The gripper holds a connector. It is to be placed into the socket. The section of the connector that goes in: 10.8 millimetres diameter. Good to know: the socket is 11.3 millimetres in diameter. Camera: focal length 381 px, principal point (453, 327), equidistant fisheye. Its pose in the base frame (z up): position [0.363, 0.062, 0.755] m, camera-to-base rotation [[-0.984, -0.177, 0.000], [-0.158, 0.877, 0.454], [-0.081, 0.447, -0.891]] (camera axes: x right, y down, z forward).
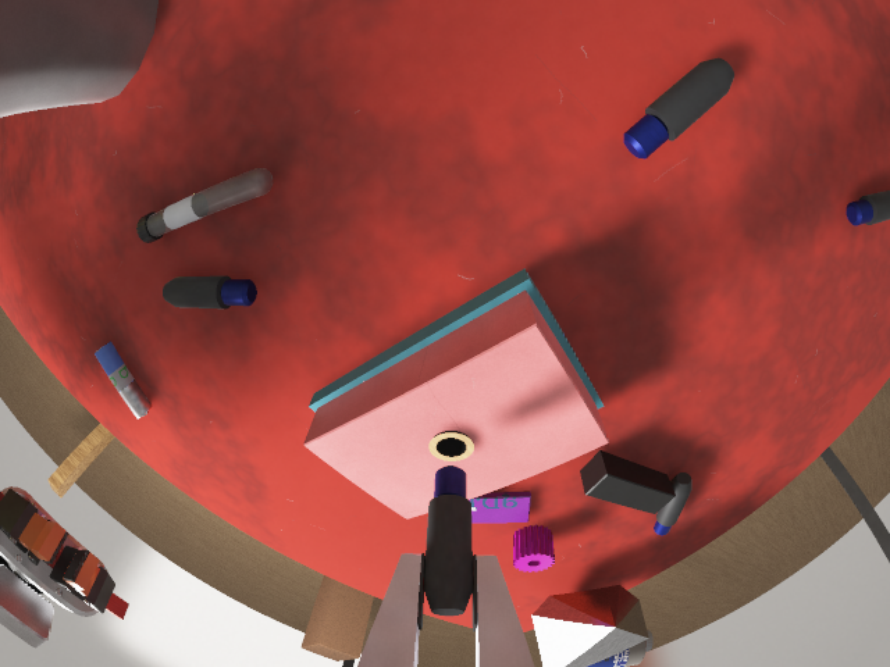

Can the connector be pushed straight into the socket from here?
Yes. It's lined up and straight, so guide it straight in.
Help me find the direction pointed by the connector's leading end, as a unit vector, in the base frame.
[0.08, -0.09, -0.99]
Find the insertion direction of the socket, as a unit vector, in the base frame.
[0.08, -0.09, -0.99]
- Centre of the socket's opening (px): (451, 447)
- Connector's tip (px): (450, 471)
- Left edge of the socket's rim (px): (436, 447)
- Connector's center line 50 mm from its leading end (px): (447, 610)
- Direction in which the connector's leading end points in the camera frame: [0.01, -0.53, 0.85]
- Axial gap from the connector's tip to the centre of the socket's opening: 11 mm
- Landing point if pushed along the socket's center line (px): (451, 447)
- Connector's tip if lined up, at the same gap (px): (450, 471)
